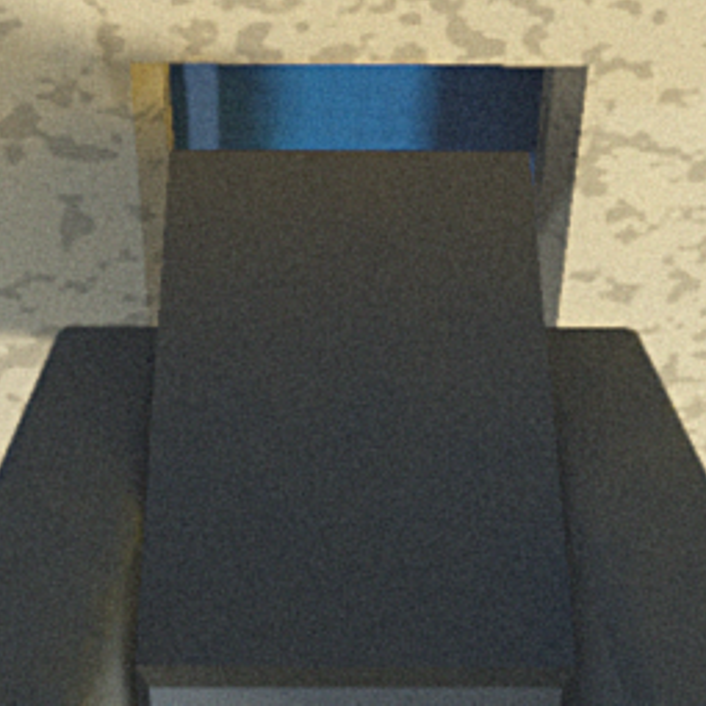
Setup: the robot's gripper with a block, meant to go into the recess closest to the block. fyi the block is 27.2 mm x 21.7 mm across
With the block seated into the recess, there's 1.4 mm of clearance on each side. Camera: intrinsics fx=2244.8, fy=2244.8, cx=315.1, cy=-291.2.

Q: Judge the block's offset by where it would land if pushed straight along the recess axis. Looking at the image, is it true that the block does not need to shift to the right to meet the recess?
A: No
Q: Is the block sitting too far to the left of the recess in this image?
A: Yes
